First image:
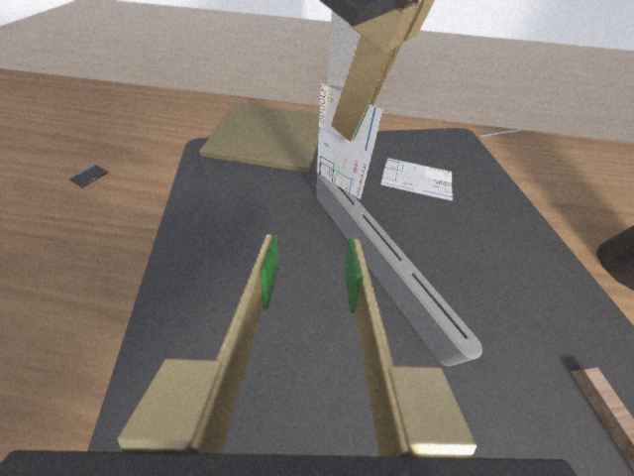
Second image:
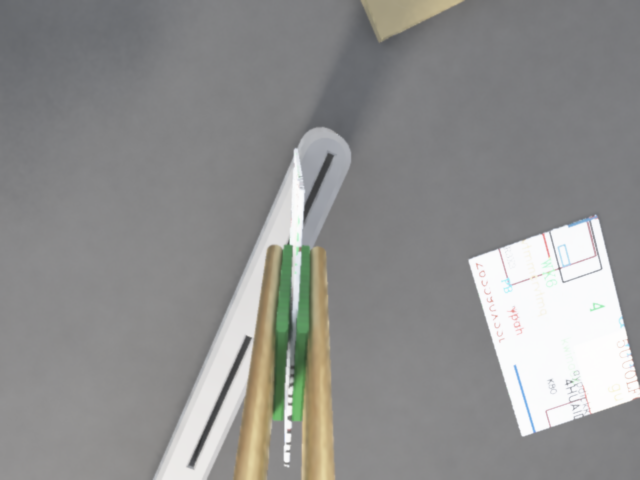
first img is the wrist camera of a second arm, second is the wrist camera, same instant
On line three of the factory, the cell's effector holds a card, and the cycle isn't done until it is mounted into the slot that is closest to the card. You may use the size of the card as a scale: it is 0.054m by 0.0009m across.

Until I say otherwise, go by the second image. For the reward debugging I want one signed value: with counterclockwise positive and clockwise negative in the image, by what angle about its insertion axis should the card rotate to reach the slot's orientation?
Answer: -21°
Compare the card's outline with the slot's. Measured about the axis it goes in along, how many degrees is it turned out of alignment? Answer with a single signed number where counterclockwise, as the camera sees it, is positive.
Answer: +21 degrees
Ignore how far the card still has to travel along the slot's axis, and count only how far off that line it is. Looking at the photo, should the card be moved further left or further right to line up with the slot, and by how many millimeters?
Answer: Further right, 1.6 mm
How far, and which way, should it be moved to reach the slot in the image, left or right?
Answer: 1.6 mm right
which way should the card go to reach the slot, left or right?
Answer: right
